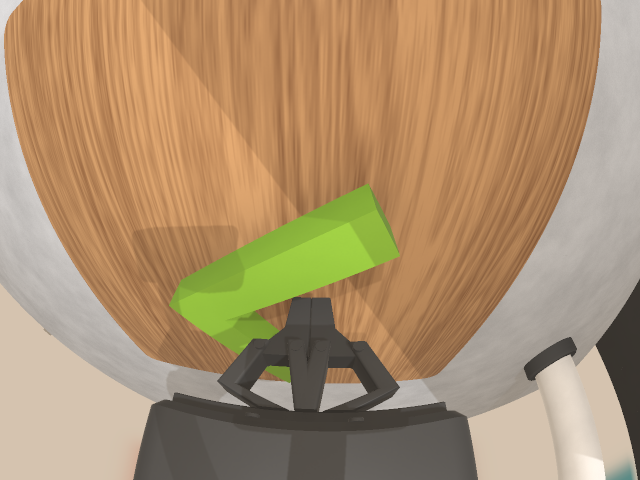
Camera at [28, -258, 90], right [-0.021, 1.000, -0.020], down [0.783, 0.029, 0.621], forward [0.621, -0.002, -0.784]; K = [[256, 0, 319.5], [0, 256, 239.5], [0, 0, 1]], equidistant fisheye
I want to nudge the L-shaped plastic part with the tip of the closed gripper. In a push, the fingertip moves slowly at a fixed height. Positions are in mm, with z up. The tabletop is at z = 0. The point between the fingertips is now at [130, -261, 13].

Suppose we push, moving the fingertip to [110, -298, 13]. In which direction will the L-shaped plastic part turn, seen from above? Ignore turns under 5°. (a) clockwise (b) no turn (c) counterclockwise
c

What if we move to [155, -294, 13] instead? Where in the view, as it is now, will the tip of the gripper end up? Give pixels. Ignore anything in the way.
[255, 327]

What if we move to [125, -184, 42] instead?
[475, 342]

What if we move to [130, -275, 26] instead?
[281, 324]
